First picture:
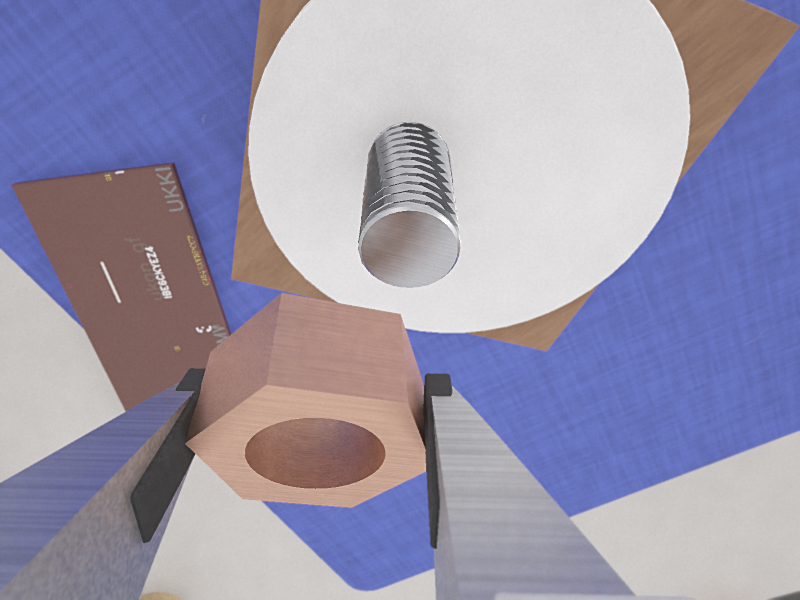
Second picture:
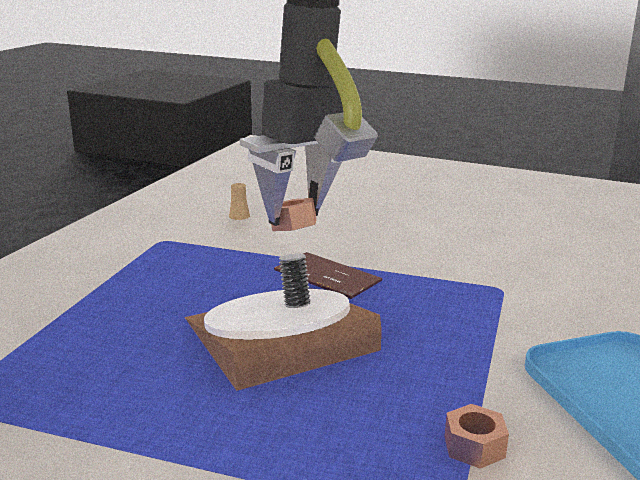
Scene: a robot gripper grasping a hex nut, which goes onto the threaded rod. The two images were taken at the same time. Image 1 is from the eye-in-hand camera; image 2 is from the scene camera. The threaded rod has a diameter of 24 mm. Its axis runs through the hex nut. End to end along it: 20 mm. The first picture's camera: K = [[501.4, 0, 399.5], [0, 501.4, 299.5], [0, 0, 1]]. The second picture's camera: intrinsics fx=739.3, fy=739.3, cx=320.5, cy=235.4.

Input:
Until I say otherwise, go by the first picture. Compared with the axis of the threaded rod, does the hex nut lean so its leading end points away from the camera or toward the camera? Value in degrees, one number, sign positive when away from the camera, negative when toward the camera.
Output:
0

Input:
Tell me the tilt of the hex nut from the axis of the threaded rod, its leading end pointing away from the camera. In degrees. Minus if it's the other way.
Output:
0

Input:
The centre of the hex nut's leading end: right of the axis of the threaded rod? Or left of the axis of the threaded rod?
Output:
Left

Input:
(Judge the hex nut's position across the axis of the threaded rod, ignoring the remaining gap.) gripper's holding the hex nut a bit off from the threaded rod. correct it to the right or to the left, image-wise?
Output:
to the right

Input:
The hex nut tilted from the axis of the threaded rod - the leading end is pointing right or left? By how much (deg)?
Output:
Left, 4 degrees

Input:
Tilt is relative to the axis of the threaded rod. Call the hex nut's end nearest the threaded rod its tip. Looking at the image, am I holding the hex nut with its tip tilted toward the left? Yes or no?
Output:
Yes

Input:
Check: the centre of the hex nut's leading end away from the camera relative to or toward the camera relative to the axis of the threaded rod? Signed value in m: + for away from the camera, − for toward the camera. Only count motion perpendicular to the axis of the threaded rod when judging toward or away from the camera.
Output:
0.0140

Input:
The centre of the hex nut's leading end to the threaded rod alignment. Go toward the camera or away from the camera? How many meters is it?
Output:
Toward, 0.0140 m

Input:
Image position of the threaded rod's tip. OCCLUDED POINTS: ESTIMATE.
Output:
[409, 251]

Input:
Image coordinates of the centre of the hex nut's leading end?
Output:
[322, 366]

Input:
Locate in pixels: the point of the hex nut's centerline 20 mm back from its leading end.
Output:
[316, 454]

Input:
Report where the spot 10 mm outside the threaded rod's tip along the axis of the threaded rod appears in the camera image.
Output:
[409, 280]

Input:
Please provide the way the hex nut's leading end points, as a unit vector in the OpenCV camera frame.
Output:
[-0.06, -0.69, 0.72]

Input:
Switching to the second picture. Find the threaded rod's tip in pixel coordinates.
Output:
[292, 256]

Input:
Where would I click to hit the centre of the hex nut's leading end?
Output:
[294, 225]

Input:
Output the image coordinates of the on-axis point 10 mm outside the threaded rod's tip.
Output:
[290, 245]

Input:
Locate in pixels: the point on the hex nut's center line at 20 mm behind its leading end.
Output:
[290, 203]

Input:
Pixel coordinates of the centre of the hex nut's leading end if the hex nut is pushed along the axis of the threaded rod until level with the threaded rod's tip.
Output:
[297, 251]

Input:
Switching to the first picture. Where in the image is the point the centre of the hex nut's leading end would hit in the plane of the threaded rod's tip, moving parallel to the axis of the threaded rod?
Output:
[334, 291]

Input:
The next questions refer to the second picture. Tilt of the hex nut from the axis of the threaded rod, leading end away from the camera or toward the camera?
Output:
Away

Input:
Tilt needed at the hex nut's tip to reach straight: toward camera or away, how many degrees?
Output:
Toward, 2°
